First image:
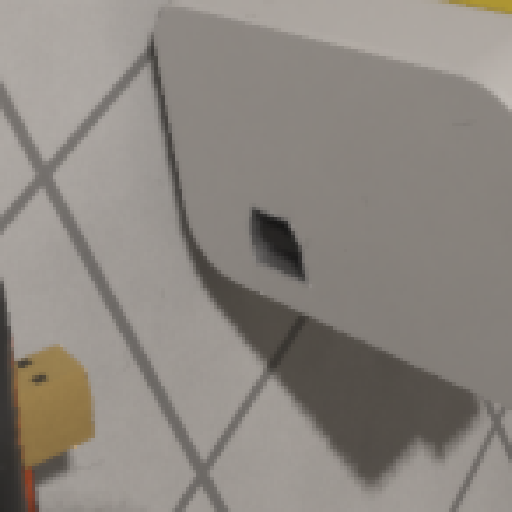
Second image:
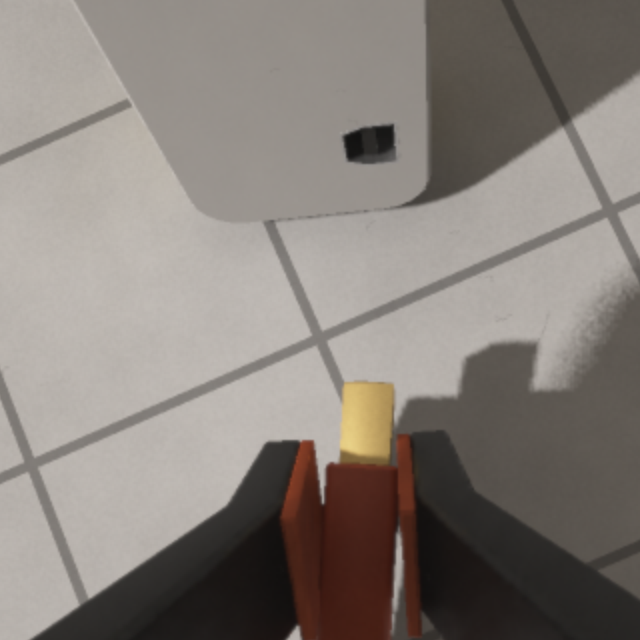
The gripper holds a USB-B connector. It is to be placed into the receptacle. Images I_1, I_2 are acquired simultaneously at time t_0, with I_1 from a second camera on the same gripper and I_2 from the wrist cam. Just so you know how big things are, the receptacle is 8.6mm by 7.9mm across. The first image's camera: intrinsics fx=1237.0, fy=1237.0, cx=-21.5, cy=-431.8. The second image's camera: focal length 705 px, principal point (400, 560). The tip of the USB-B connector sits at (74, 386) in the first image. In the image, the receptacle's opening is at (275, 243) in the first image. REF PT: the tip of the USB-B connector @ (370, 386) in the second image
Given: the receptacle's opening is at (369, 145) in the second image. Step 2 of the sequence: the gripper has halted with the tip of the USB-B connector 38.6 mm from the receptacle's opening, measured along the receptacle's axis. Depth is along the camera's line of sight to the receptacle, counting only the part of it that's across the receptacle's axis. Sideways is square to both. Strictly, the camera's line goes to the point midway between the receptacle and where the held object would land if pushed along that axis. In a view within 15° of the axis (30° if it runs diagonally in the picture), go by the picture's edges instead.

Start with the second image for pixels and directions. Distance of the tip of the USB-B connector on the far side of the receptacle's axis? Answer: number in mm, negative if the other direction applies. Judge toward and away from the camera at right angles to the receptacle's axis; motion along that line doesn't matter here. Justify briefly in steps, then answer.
The second image: tip at (370, 386), receptacle at (369, 145)
The first image: tip at (74, 386), receptacle at (275, 243)
Let g be the gap along the axis, d the offset away from the second image's camera, and s the offset to the right in the second image
s ≈ -2.9 mm
In the second image it looks 30.7 mm out along the axis: 0.82 g + 0.58 d + 0.01 s = 30.7
In the first image it looks -1.2 mm across the axis (down is positive): -0.69 d + 0.72 s = -1.2
Solving: g = 38.4 mm, d = -1.3 mm
Answer: -1.3
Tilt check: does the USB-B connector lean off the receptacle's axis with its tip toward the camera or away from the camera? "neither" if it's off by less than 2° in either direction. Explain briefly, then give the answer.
If it were straight, the USB-B connector would be seen about 71° from end-on
It's seen about 80° from end-on
Its back end leans 80 - 71 = 9° away from the camera, so its tip points toward the camera
Answer: toward
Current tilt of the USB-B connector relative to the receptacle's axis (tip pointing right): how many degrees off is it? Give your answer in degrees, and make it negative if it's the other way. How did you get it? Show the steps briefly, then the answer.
Tip at (370, 386)
30 mm back along its center line: (358, 587)
If it were straight, that would be at (386, 587)
The difference has a component of 28.7 px left
At about 6.76 px/mm, that's 28.7 / 6.76 = 4.2 mm
Its back end leans asin(4.2 / 30) = 8° that way, so its tip points right
Answer: 8
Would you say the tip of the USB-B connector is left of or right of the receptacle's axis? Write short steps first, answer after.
Tip at (370, 386), receptacle at (369, 145)
Gap along the axis ≈ 38.6 mm
Pushed straight in, it lands at (350, 141)
Its miss has a component of 18.7 px left
Scale that way ≈ 6.49 px/mm
Offset = 18.7 / 6.49 = 2.9 mm
Answer: left
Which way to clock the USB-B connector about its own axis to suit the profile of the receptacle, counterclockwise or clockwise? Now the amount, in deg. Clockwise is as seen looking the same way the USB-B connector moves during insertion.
1° counterclockwise
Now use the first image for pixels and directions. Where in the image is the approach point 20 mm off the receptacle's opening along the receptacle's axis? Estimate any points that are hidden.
(177, 320)
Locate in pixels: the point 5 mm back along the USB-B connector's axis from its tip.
(38, 401)
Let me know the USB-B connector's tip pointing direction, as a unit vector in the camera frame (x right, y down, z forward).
[0.87, -0.02, 0.50]
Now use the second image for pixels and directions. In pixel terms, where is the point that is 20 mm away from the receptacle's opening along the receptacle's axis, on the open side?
(380, 269)
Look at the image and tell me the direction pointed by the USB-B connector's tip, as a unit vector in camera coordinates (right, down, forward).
[0.06, -1.00, -0.06]
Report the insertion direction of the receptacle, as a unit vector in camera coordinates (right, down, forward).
[-0.08, -0.99, 0.09]
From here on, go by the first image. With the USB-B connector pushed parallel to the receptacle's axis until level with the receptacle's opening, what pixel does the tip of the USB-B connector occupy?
(280, 226)
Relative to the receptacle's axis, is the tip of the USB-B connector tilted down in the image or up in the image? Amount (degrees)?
12° down
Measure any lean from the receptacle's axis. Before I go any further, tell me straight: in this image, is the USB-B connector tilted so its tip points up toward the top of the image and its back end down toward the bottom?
No
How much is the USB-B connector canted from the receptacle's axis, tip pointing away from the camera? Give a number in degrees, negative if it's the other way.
0
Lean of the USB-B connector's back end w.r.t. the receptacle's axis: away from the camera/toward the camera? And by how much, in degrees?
0°
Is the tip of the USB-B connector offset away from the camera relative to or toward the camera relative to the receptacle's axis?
toward
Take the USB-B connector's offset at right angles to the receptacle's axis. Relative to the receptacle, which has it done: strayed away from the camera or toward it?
toward
